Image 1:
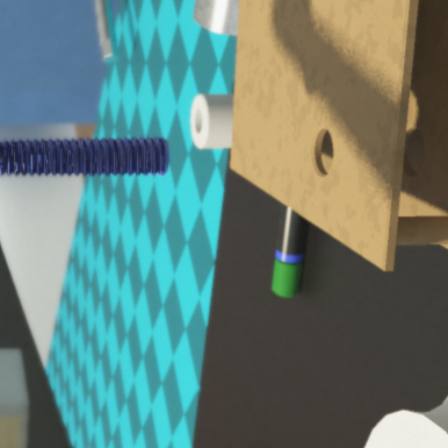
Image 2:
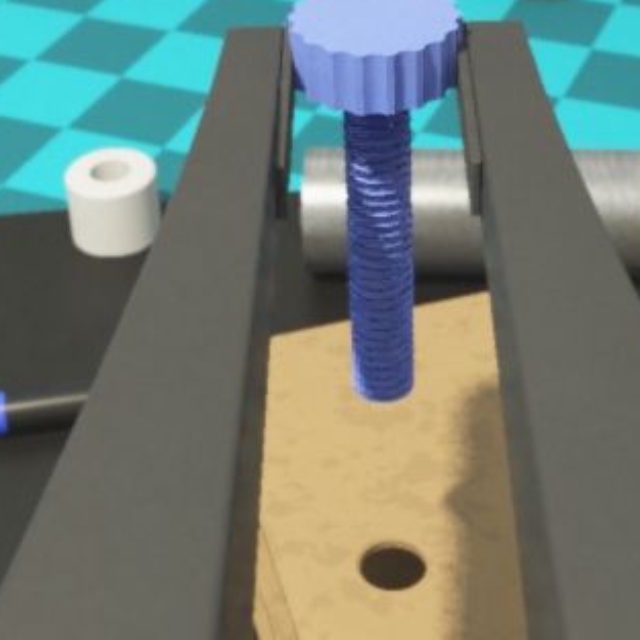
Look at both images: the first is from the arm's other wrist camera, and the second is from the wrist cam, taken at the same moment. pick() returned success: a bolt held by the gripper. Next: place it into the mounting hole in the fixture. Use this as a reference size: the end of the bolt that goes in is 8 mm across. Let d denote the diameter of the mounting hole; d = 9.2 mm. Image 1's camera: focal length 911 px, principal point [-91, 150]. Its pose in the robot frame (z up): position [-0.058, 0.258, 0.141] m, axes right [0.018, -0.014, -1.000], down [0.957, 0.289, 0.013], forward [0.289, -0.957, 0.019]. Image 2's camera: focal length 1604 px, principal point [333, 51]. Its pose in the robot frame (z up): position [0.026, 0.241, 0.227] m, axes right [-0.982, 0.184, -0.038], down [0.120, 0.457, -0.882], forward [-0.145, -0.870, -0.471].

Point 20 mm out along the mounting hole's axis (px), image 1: [219, 152]
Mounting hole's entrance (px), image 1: [322, 151]
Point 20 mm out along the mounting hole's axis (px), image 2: [390, 449]
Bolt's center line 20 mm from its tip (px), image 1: [62, 157]
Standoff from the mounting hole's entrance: 0.031 m
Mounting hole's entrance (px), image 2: [393, 562]
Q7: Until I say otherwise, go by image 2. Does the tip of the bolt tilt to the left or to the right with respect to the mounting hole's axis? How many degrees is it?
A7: 0°
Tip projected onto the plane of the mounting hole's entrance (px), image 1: [321, 154]
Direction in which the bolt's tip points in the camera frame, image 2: [0.03, 0.88, 0.47]
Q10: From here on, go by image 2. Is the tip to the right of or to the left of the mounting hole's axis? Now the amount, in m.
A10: Left, 0.001 m
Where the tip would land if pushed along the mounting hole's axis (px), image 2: [389, 562]
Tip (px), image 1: [164, 156]
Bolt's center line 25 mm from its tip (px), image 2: [379, 219]
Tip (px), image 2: [383, 384]
